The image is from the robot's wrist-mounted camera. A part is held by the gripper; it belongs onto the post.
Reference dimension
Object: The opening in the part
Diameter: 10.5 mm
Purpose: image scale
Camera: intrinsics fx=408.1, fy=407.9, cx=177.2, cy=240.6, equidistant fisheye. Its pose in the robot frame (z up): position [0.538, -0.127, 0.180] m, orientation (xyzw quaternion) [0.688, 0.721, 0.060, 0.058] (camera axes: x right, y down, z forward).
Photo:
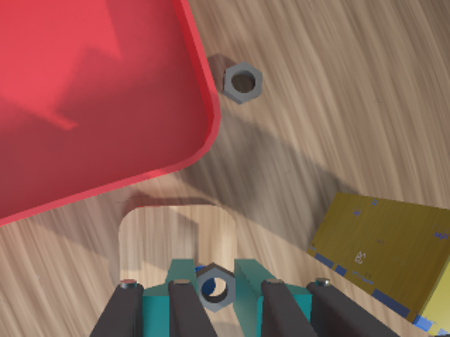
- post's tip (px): (203, 285)
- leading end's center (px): (213, 284)
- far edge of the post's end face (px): (206, 296)
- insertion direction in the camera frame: [0.00, -0.17, 0.99]
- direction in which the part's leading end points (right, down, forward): [0.01, -0.19, 0.98]
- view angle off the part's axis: 18°
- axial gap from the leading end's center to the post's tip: 0.4 mm
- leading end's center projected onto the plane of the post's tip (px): (213, 283)
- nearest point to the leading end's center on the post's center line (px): (204, 286)
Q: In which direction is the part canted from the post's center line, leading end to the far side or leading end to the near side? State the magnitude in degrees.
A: near side, 1°
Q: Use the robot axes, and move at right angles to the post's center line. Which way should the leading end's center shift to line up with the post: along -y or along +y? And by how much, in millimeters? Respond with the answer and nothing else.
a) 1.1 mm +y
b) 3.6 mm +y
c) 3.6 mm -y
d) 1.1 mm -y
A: c
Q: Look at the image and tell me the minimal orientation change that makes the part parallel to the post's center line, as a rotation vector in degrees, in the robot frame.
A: [-1, -2, 0]
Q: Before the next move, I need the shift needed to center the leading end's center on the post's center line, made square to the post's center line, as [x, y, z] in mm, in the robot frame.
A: [1.0, -3.6, 0.0]
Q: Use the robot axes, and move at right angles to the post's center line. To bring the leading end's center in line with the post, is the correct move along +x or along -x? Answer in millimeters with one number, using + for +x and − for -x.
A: 1.0
